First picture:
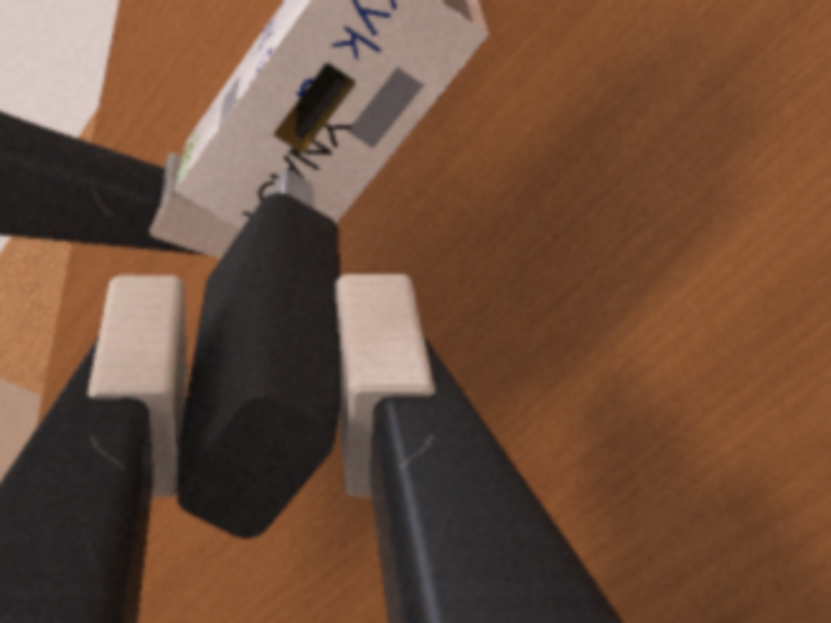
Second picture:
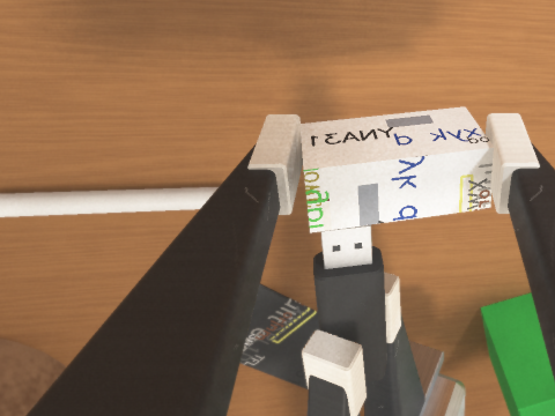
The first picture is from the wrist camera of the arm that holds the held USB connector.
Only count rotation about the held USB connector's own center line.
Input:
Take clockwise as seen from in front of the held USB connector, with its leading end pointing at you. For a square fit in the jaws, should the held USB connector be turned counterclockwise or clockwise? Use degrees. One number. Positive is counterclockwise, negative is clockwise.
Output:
-32
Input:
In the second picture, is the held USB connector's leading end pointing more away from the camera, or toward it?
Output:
Toward
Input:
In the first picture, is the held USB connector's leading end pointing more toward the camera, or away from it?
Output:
Away
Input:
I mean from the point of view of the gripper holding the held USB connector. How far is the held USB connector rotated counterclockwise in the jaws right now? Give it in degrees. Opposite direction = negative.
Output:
-32
